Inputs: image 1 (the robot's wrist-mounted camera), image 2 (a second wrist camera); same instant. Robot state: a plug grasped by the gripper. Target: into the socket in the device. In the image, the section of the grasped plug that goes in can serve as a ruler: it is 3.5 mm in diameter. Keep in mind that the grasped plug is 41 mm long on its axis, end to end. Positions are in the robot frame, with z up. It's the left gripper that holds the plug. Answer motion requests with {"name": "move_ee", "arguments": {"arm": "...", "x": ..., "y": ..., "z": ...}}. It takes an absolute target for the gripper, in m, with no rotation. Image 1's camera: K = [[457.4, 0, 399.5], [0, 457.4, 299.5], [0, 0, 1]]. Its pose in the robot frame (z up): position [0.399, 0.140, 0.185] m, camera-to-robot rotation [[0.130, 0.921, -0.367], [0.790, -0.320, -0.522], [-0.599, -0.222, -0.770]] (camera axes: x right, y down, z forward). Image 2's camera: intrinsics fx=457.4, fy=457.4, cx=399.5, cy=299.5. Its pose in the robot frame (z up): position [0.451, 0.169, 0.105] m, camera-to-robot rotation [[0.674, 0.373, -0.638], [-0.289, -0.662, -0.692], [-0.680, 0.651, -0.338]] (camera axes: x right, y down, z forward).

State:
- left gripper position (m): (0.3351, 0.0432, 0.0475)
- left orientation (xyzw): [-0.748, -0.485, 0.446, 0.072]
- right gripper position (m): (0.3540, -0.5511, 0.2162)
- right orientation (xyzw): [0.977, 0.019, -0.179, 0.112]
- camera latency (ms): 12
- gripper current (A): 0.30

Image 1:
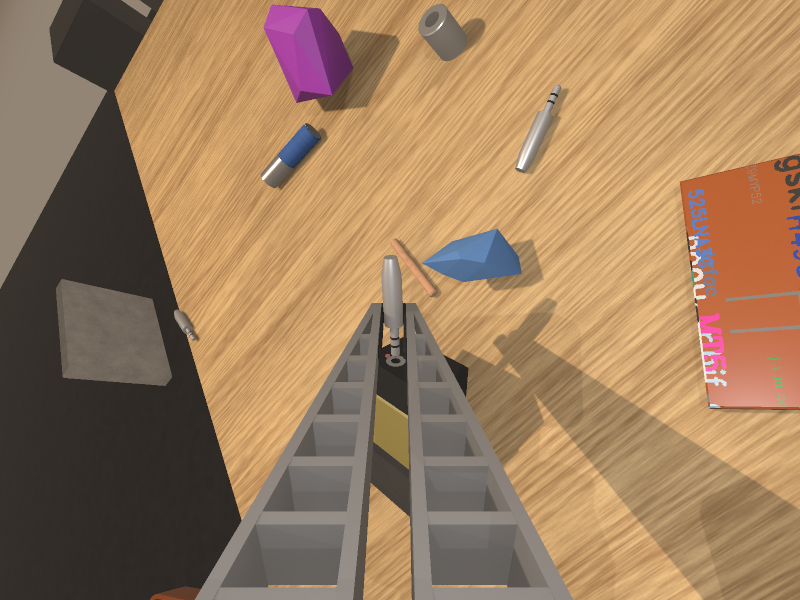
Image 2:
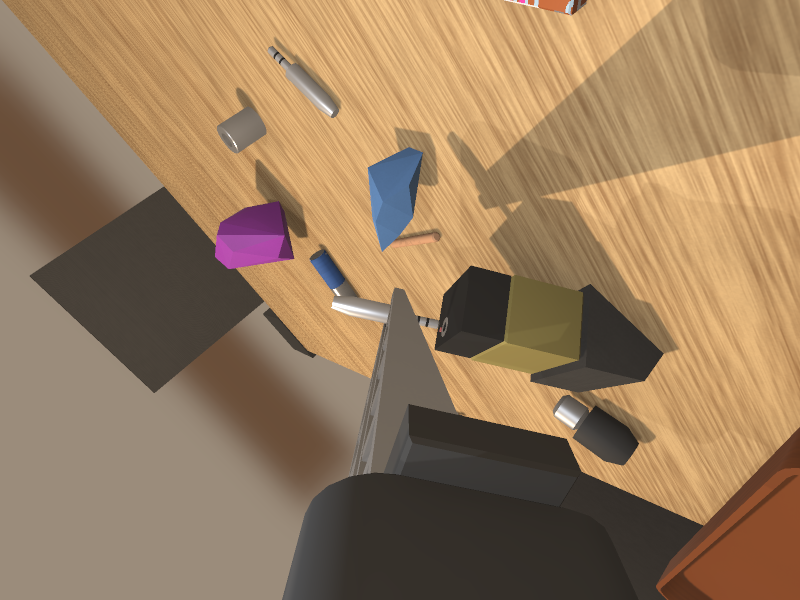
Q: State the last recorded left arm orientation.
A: [-0.748, -0.485, 0.446, 0.072]
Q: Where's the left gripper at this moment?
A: (0.3351, 0.0432, 0.0475)
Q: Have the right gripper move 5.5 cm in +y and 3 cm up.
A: {"name": "move_ee", "arguments": {"arm": "right", "x": 0.3540, "y": -0.4961, "z": 0.2462}}
